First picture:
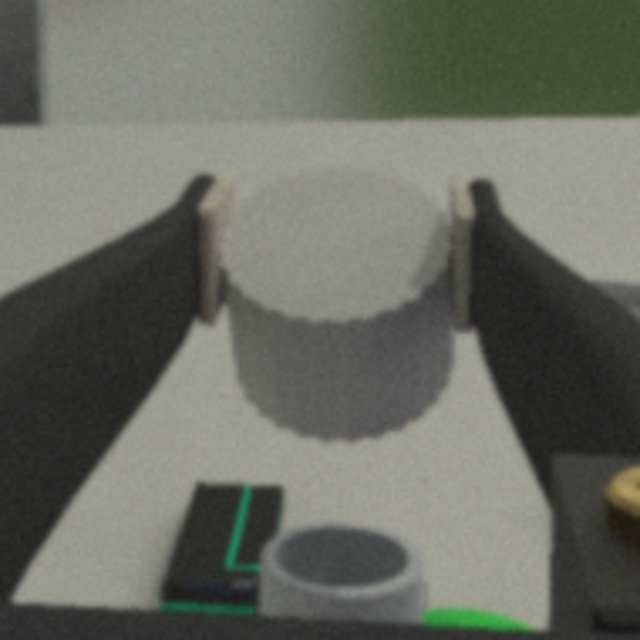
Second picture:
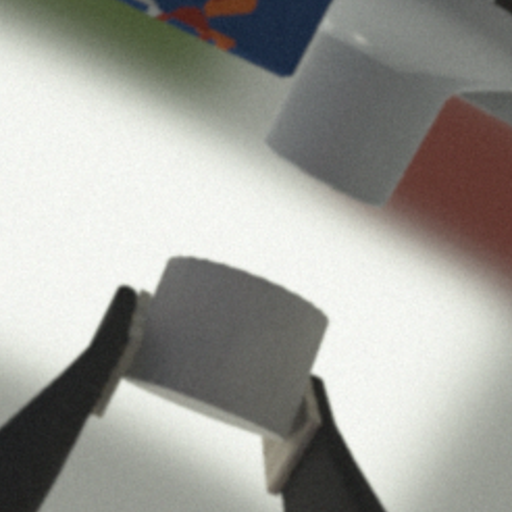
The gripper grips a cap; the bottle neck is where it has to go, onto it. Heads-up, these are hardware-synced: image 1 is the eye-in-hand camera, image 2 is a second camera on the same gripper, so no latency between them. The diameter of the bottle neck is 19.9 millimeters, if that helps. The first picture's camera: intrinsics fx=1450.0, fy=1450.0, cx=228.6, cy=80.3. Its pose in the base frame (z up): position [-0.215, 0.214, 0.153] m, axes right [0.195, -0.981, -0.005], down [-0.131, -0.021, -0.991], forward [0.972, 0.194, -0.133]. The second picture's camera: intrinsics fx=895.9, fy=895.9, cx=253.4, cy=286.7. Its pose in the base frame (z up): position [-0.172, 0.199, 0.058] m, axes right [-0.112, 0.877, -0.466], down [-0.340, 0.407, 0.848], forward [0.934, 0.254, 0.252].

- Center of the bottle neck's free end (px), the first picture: (341, 556)
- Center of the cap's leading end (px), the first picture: (343, 357)
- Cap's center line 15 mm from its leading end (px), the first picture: (337, 268)
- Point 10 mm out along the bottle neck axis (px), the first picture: (342, 477)
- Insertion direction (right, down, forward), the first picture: [0.01, 0.99, 0.13]
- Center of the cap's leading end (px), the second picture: (248, 292)
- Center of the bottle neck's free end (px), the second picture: (322, 174)
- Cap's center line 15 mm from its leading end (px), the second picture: (213, 380)
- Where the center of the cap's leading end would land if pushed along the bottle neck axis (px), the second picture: (317, 165)
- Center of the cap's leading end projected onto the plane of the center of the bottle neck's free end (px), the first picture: (342, 529)
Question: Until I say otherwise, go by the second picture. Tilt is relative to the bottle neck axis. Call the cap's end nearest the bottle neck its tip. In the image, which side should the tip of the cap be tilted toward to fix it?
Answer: Right
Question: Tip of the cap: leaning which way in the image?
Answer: Left
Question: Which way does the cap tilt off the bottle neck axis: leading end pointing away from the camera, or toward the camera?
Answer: Away
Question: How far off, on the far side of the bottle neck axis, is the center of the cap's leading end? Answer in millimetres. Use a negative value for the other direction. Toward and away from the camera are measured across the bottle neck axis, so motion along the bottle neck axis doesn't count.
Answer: 7
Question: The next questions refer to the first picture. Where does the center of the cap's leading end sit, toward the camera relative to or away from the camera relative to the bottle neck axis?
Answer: Away
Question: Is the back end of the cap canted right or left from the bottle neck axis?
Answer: Left
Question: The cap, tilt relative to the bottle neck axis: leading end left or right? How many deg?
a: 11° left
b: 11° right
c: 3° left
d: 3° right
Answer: d
